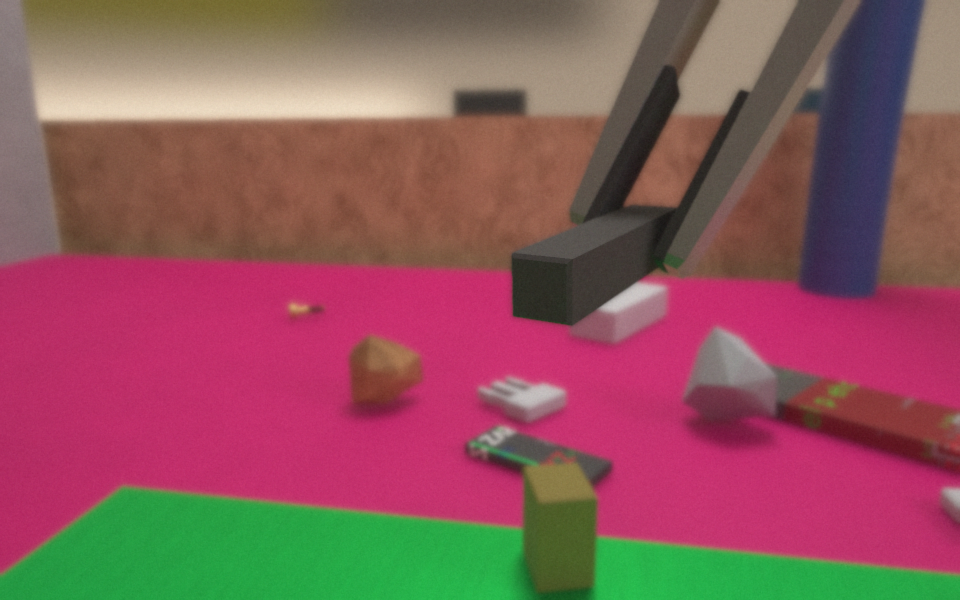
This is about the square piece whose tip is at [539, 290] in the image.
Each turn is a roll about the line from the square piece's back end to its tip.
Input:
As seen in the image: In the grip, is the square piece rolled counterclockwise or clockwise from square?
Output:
Counterclockwise
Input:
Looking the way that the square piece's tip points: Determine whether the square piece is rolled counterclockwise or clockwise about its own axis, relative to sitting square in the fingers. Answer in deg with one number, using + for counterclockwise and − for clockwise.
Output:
-18.9
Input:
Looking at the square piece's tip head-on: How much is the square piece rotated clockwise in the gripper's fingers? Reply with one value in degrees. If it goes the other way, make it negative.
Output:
-18.9
